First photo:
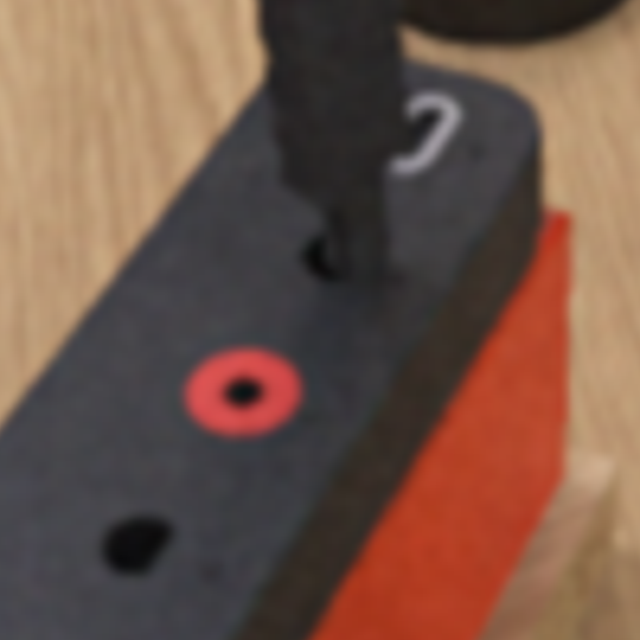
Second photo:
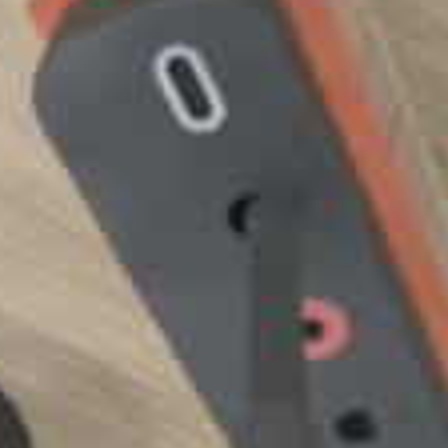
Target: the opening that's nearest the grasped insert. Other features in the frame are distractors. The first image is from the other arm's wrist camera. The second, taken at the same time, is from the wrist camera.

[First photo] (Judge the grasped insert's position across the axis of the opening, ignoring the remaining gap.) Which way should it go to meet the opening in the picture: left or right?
Left
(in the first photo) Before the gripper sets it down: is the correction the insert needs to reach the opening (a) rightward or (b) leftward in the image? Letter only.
b
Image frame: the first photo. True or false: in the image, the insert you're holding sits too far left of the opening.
False
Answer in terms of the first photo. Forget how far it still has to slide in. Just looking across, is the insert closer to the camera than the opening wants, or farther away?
closer
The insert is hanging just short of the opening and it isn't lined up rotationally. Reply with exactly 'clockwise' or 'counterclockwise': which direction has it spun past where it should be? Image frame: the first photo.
clockwise
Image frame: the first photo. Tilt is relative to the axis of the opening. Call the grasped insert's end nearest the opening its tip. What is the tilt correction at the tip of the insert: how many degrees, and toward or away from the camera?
3° toward the camera
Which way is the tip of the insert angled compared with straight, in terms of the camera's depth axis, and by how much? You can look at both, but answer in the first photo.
Away from the camera, 3°
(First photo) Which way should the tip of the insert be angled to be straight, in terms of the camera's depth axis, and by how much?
Toward the camera, 3°
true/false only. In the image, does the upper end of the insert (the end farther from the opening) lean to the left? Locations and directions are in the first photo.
true
